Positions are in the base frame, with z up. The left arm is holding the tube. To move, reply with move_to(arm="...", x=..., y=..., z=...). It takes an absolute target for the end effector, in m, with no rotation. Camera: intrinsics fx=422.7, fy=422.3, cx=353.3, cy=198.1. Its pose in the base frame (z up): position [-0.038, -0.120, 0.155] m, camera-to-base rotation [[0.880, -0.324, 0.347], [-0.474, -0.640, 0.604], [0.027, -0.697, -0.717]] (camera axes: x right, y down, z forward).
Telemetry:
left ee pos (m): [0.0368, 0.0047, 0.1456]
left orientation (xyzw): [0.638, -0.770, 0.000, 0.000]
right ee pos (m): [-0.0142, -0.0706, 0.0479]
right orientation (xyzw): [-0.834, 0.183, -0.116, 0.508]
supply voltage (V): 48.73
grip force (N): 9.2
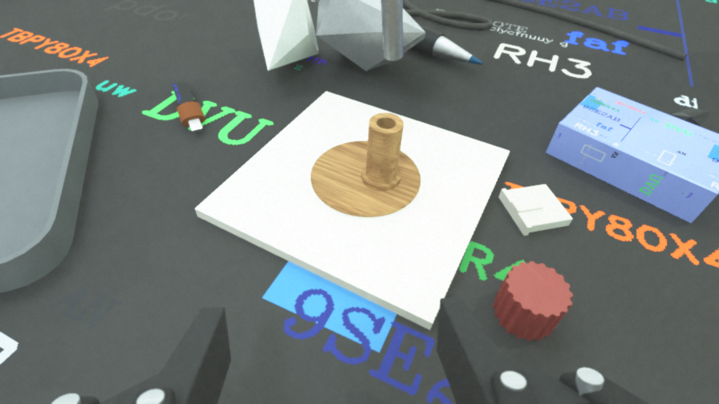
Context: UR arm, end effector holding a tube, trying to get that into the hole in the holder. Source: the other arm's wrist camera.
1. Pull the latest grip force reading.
9.2 N
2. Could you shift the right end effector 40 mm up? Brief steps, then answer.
Now at [-0.0142, -0.0706, 0.0479]
Move by [0.0000, 0.0000, 0.0400]
x: -0.0142 + 0.0000 = -0.0142
y: -0.0706 + 0.0000 = -0.0706
z: 0.0479 + 0.0400 = 0.0879
Final answer: move_to(arm="right", x=-0.0142, y=-0.0706, z=0.0879)
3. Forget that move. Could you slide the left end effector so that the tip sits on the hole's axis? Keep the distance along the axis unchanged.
move_to(arm="left", x=0.0354, y=0.0030, z=0.1456)
